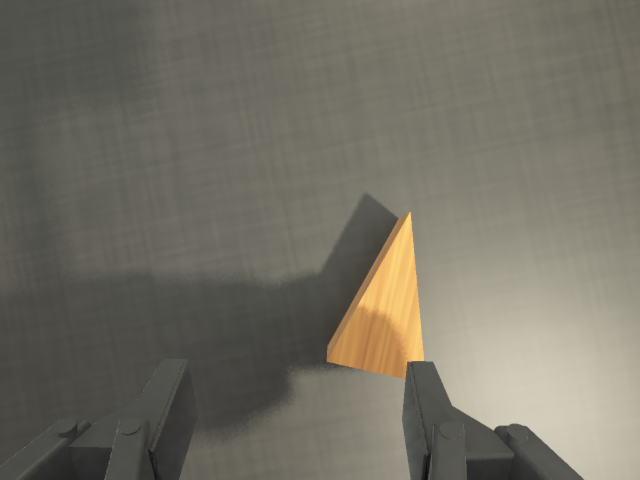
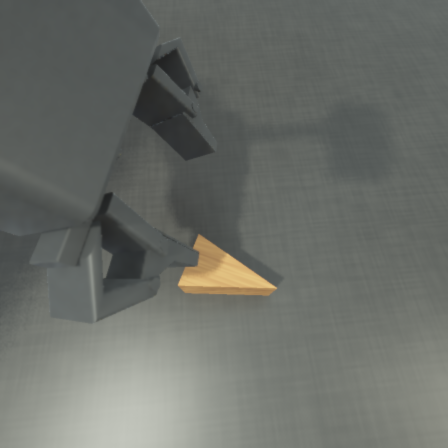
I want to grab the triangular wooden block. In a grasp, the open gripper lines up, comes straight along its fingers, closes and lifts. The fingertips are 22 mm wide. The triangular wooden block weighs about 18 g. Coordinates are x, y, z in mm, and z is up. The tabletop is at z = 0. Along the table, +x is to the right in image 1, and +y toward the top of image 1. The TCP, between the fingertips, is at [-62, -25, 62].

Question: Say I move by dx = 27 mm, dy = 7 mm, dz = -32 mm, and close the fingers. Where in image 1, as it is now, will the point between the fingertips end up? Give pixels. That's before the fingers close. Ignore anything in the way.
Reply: [383, 347]

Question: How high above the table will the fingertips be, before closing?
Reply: 30 mm

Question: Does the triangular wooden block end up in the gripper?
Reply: Yes.
